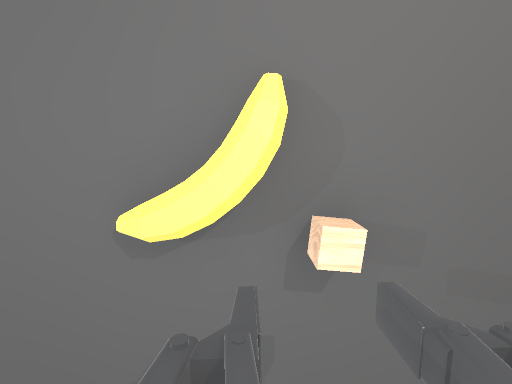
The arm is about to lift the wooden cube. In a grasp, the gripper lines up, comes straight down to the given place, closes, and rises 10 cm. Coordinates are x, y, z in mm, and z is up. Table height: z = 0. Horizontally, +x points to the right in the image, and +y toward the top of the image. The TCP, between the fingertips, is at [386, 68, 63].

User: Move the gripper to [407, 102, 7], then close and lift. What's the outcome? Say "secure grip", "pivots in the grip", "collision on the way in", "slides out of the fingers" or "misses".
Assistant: misses

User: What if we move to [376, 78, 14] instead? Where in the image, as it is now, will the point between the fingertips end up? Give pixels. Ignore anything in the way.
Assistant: [277, 238]

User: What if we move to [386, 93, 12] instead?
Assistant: [295, 210]
